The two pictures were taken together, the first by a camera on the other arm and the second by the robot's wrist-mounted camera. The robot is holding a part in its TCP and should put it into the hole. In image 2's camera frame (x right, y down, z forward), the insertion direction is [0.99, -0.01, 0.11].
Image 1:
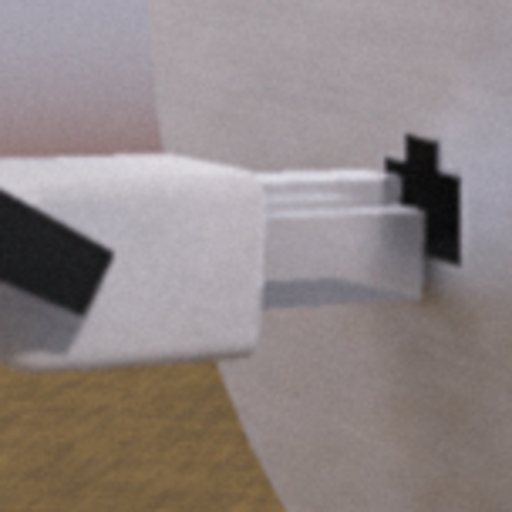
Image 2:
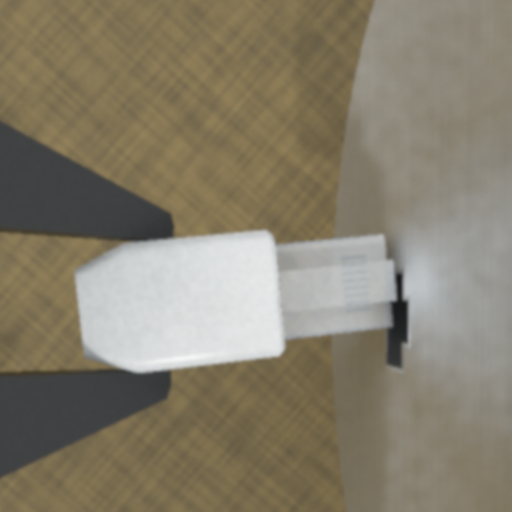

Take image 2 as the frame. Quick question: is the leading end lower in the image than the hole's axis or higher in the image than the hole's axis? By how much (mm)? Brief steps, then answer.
Leading end at (380, 281), hole at (394, 320)
Gap along the axis ≈ 0.9 mm
Pushed straight in, it lands at (387, 281)
Its miss has a component of 38.9 px up in the image
Scale that way ≈ 7.85 px/mm
Offset = 38.9 / 7.85 = 5.0 mm
Answer: Higher, 5.0 mm

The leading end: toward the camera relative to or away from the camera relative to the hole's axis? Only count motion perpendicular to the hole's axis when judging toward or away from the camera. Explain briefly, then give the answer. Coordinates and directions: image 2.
Image 2: leading end at (380, 281), hole at (394, 320)
Image 1: leading end at (381, 245), hole at (422, 210)
Let g be the gap along the axis, d the offset away from image 2's camera, and s the offset downward in image 2
s ≈ -5.0 mm
In image 2 it looks 1.8 mm out along the axis: 0.95 g + 0.3 d + 0.01 s = 1.8
In image 1 it looks 2.3 mm across the axis (down is positive): 0.98 d + 0.18 s = 2.3
Solving: g = 0.9 mm, d = 3.3 mm
Answer: Away

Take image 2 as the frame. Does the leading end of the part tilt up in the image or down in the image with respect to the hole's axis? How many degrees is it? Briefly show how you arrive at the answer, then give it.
Leading end at (380, 281)
30 mm back along its center line: (150, 306)
If it were straight, that would be at (147, 282)
The difference has a component of 24.1 px down in the image
At about 8.07 px/mm, that's 24.1 / 8.07 = 3.0 mm
Its tail end leans asin(3.0 / 30) = 6° that way, so its leading end points up in the image
Answer: Up, 6 degrees

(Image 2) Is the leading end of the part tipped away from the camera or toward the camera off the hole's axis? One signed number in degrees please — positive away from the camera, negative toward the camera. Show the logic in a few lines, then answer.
If it were straight, the part would be seen about 74° from end-on
It's seen about 70° from end-on
Its tail end leans 74 - 70 = 4° toward the camera, so its leading end points away from the camera
Answer: +4

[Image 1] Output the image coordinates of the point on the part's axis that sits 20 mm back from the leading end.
(151, 257)

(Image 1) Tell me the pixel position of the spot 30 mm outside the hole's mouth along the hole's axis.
(45, 250)

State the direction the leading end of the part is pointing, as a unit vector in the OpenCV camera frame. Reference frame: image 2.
[0.98, -0.11, 0.18]

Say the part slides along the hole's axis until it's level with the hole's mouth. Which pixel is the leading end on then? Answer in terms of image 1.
(391, 243)

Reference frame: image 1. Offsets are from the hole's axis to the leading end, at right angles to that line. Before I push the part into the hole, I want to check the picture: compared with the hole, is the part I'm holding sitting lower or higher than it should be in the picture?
lower

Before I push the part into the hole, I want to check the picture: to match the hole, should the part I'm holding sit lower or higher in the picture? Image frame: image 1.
higher
